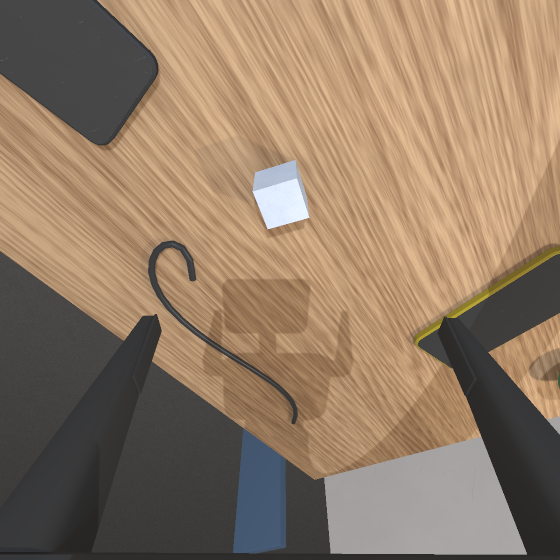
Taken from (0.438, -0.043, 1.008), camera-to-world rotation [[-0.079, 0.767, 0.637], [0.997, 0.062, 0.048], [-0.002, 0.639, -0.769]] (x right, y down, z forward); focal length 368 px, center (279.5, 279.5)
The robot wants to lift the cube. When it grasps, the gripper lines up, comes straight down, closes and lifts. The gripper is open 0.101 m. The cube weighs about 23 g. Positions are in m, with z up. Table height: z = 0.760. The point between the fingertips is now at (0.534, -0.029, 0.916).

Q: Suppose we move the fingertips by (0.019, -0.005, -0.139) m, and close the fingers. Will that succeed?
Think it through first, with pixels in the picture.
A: Open fingertips: (206, 192) and (355, 193)
Their height above the table: 0.016 m
Way in: clear.
The fingers overlap it by 0.013 m from their tips.
Width at the pads: 0.033 m
Once gripped, the pads press on it about 15° from head-on.
Weight: about 23 g
Center of mass: (281, 194), 0.002 m horizontally from the middle of where it's gripped
The pads can hold that.
Answer: Yes

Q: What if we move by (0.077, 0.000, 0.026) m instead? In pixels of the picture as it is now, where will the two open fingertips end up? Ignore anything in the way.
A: (167, 488) and (397, 489)

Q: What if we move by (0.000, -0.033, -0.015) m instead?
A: (83, 289) and (345, 291)
